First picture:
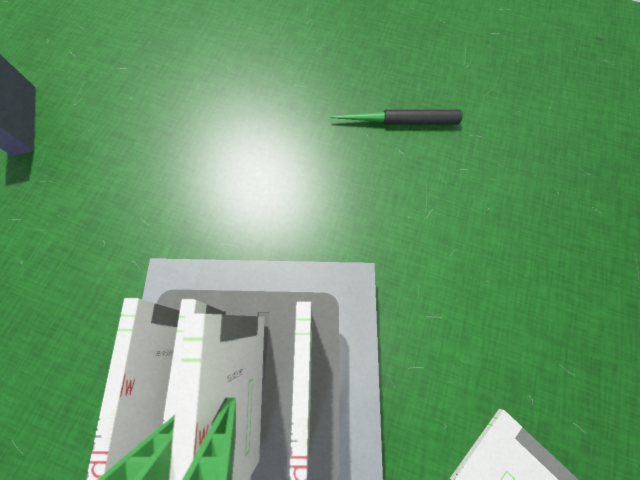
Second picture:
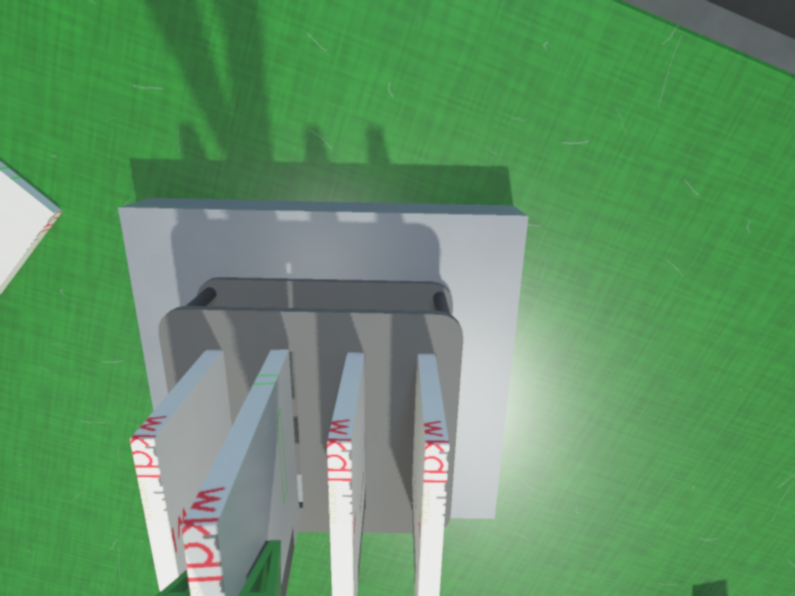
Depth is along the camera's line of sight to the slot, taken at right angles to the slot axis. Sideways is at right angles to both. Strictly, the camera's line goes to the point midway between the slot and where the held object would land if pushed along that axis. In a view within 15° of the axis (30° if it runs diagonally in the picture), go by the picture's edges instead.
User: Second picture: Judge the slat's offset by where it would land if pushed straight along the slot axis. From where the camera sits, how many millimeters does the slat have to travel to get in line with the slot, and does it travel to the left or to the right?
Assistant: 1 mm, to the right
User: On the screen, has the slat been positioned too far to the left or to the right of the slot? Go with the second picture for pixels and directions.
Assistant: It has been positioned too far to the left.
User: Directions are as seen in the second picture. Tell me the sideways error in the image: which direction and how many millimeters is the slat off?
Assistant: Left, 1 mm
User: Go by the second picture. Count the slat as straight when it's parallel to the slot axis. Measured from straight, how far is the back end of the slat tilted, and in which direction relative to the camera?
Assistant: 6°, toward the camera
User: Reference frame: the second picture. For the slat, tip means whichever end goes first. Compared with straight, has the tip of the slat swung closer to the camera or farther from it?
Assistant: farther
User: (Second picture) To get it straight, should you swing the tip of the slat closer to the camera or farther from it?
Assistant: closer
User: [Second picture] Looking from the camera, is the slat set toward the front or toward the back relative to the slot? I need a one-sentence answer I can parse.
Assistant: It is set toward the front.
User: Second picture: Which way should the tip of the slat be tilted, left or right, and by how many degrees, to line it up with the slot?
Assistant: Right, 2 degrees
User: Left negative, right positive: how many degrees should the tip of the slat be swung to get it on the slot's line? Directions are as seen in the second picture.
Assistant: 2°
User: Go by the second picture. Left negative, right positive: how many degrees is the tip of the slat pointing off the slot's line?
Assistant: -2°
